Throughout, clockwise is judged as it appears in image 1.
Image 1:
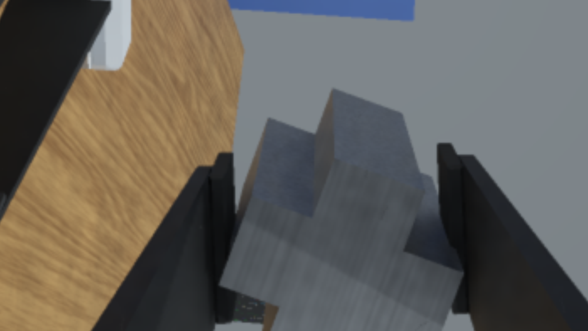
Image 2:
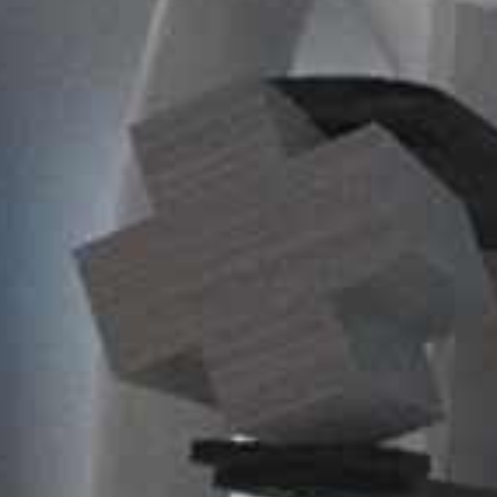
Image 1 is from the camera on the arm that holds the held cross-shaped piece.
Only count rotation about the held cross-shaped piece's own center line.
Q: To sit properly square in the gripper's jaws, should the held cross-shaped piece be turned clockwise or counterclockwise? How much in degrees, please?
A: counterclockwise, 23 deg
